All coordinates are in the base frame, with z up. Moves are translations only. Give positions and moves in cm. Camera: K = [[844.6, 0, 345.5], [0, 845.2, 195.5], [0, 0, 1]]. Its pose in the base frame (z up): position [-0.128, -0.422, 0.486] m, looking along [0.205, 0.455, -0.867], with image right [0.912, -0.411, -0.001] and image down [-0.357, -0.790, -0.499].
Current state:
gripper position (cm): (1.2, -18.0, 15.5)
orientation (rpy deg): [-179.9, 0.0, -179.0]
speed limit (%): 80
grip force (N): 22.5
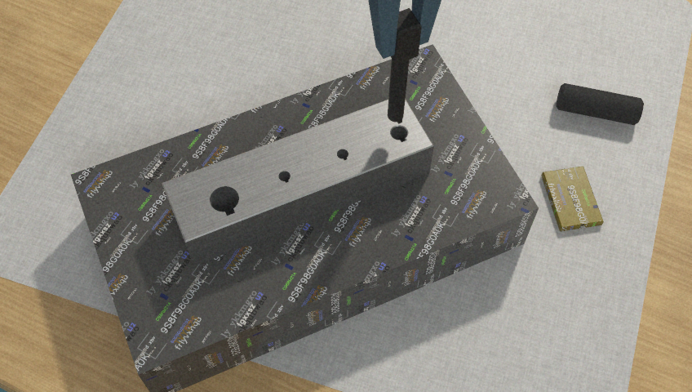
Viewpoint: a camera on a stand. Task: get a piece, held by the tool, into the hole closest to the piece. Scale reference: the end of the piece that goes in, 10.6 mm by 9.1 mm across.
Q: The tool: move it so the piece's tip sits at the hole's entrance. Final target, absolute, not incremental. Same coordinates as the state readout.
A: (1.5, -18.2, 13.9)
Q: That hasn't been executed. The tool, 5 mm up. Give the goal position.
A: (1.2, -18.0, 16.0)
